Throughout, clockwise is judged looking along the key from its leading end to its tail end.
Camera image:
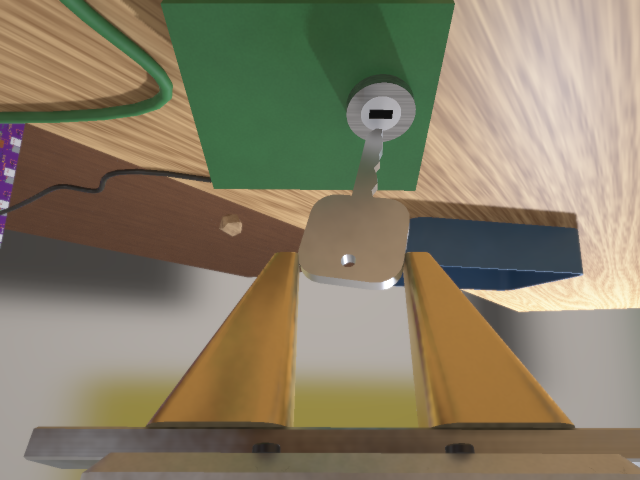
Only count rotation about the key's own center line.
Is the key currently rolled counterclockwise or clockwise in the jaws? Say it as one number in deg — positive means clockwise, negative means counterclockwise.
+6.9

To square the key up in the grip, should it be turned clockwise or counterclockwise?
Counterclockwise
